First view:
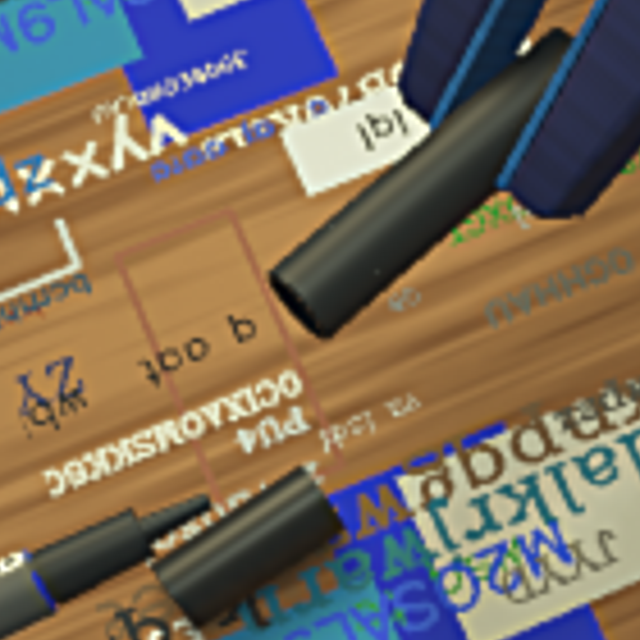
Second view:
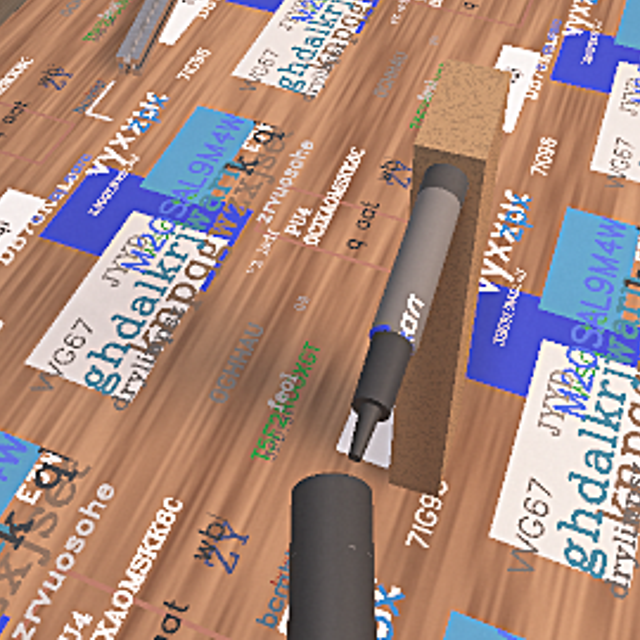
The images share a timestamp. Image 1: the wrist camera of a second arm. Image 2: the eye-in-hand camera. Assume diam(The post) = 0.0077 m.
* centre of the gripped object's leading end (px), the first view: [296, 308]
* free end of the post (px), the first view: [209, 500]
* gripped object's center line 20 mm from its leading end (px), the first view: [420, 200]
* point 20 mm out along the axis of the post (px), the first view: [351, 432]
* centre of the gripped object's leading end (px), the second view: [331, 491]
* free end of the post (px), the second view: [354, 458]
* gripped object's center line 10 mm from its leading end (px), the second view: [331, 570]
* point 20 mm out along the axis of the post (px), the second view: [315, 578]
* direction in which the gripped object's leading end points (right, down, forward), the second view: [0.00, -0.66, 0.75]
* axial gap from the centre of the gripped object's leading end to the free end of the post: 20.3 mm
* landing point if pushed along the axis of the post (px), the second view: [375, 362]
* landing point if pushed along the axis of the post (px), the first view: [137, 383]
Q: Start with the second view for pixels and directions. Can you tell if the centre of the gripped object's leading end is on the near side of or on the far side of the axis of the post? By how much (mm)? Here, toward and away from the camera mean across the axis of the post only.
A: 28.1 mm to the near side
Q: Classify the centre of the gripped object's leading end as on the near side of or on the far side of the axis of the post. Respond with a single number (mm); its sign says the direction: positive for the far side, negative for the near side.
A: -28.1
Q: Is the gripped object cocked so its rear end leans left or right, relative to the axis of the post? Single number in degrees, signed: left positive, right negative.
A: -17.9
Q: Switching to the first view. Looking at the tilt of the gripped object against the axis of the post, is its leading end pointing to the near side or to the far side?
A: near side
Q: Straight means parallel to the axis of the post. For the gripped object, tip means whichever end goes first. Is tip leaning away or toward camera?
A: toward
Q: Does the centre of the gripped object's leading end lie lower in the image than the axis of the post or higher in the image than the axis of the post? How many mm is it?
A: 16.3 mm higher
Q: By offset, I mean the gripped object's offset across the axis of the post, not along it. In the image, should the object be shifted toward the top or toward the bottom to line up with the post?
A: Toward the bottom
